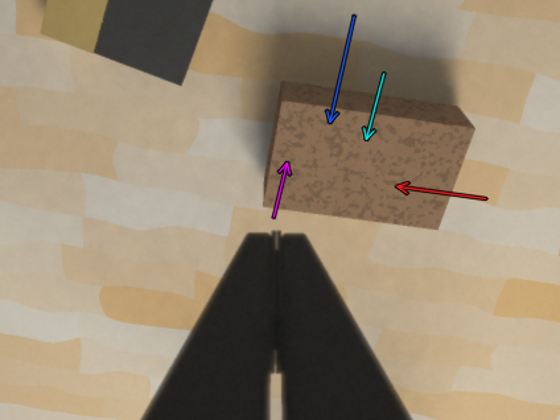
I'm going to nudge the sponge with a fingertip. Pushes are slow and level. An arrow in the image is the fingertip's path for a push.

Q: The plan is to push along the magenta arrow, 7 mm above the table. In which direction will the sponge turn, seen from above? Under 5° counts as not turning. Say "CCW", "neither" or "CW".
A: CW
